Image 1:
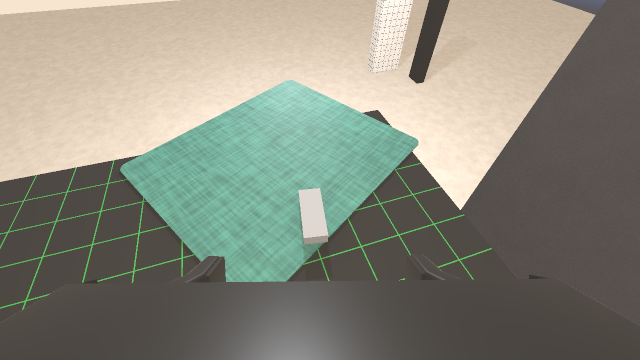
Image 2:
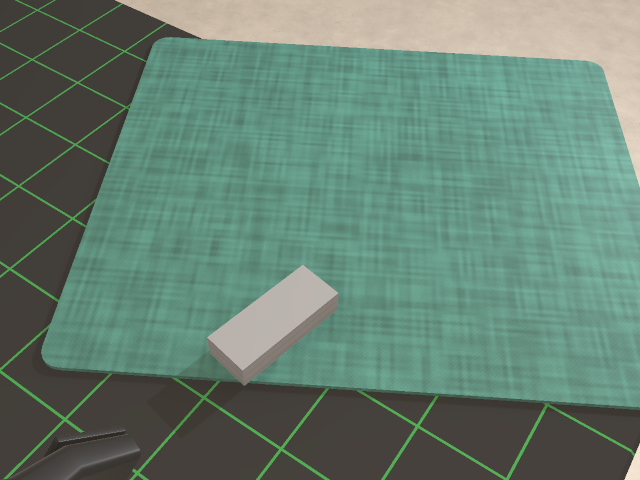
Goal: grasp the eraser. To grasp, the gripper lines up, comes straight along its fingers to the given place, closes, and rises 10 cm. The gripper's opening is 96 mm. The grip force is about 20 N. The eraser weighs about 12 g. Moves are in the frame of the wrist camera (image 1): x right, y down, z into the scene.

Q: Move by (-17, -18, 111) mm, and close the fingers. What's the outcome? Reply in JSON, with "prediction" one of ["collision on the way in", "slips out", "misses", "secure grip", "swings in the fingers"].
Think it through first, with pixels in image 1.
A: Open fingertips: (249, 213) and (350, 212)
Their height above the table: 13 mm
Way in: clear.
The fingers overlap it by 10 mm from their tips.
Width at the pads: 23 mm
Once gripped, the pads press on it about 5° from head-on.
Weight: about 12 g
Center of mass: (312, 214)
The pads can hold that.
Answer: {"prediction": "secure grip"}
